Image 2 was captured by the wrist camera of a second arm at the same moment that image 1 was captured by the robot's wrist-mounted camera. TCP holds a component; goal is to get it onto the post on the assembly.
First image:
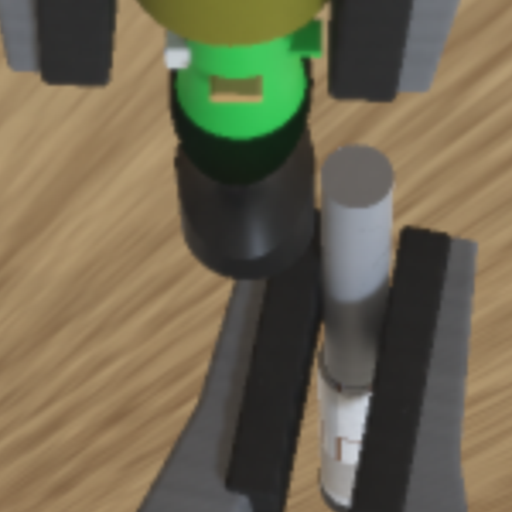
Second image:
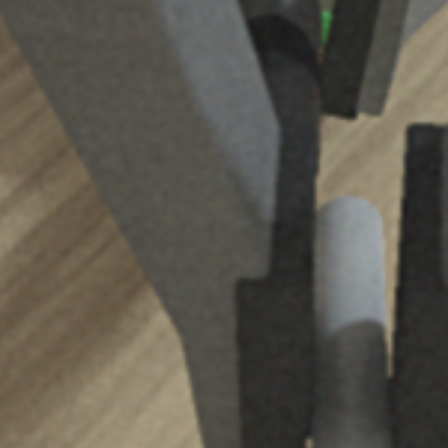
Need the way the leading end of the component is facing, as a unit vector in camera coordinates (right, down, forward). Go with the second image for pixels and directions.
[0.04, 0.66, -0.75]
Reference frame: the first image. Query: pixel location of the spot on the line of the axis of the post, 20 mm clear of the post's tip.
(358, 76)
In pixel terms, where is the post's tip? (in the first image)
(357, 176)
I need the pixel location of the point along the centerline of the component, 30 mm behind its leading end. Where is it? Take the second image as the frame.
(265, 32)
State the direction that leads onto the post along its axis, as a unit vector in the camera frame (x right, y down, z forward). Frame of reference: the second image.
[0.05, 0.68, -0.73]
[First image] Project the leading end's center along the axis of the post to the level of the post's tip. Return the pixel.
(248, 223)
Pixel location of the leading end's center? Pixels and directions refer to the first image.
(248, 221)
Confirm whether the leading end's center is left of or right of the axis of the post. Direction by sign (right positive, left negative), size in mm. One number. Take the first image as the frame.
-11
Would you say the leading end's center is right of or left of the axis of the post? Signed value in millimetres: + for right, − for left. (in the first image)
-11
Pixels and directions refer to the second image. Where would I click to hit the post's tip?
(347, 226)
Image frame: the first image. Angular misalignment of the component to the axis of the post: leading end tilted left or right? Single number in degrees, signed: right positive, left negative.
-0.9
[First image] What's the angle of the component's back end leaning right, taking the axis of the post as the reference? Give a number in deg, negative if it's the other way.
+0.9
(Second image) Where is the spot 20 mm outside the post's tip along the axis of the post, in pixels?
(346, 130)
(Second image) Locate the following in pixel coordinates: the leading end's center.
(255, 162)
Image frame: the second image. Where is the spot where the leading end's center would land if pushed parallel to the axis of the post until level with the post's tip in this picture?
(255, 163)
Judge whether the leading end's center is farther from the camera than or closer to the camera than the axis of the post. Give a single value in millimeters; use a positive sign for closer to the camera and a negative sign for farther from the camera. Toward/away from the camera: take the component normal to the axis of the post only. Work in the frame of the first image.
+5
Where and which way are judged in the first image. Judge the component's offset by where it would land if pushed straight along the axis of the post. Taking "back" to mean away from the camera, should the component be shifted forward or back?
back
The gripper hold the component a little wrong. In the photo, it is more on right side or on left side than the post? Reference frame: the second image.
Left side
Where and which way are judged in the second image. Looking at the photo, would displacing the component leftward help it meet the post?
No
